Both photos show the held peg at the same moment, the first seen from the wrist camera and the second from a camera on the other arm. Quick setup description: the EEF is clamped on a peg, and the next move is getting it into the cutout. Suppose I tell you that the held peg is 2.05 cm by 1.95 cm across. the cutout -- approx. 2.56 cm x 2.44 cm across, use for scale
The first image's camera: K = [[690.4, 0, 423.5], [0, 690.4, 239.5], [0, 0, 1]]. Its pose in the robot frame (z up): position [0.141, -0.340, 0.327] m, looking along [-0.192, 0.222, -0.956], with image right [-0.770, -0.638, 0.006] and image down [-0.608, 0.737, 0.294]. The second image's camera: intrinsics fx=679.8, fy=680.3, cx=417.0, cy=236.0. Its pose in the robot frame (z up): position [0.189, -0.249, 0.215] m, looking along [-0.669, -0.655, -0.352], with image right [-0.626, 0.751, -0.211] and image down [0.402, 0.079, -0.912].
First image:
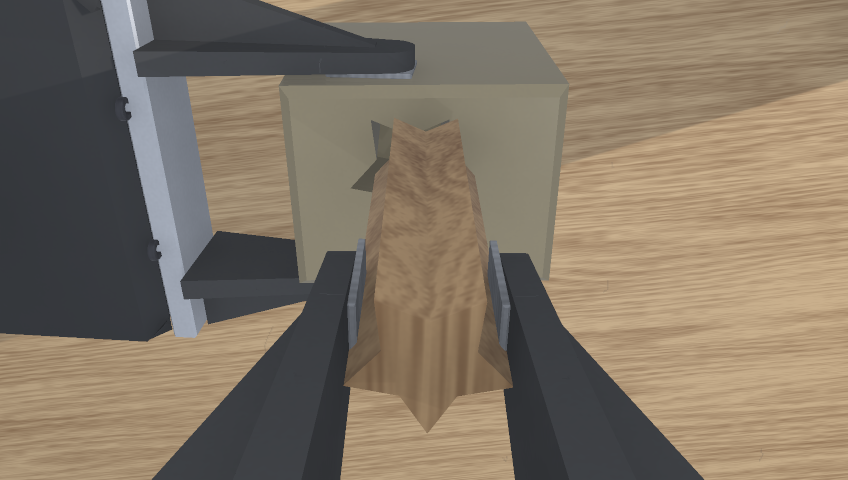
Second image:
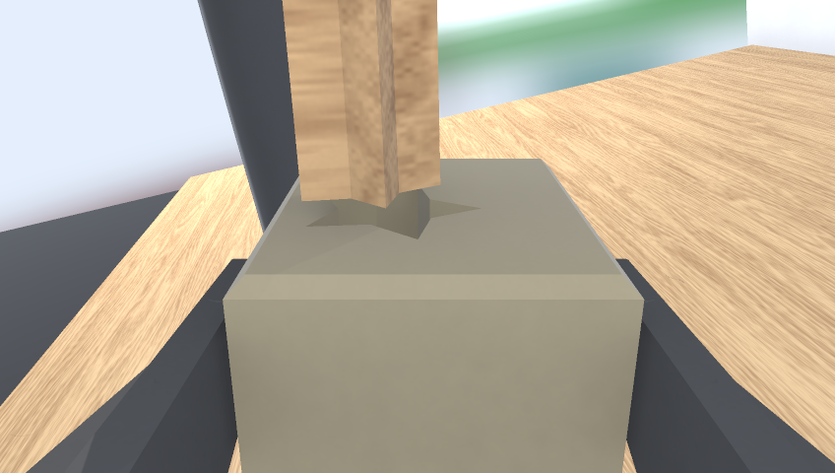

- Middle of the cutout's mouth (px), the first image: (410, 169)
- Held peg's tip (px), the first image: (425, 159)
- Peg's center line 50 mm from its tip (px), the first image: (427, 288)
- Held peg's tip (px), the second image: (367, 186)
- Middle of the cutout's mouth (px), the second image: (389, 208)
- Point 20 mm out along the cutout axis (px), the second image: (387, 67)
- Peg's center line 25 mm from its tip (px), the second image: (357, 8)
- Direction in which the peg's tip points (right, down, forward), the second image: [0.03, 0.93, 0.36]
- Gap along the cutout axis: 2 mm
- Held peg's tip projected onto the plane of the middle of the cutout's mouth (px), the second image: (368, 202)
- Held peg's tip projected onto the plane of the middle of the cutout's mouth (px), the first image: (425, 154)

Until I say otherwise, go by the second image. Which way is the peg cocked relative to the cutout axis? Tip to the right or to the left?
Right

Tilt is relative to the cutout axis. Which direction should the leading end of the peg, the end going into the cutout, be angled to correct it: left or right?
left

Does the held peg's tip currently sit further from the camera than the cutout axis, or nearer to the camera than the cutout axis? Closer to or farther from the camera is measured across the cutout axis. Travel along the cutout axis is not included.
Further

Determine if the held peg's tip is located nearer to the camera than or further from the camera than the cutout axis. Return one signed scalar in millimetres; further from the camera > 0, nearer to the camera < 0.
3

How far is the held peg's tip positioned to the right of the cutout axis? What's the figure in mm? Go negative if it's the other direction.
-3

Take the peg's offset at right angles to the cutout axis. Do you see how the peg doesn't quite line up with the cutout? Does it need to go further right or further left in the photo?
It needs to go further right.

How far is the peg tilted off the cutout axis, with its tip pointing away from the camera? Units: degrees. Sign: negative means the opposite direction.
1

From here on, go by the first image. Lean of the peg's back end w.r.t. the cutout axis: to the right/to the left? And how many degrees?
Left, 1 degree

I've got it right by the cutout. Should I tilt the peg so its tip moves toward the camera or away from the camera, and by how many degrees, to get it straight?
Tip toward the camera, 2°

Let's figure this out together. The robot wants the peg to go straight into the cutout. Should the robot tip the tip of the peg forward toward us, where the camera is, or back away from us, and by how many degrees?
Forward toward us, 2 degrees.
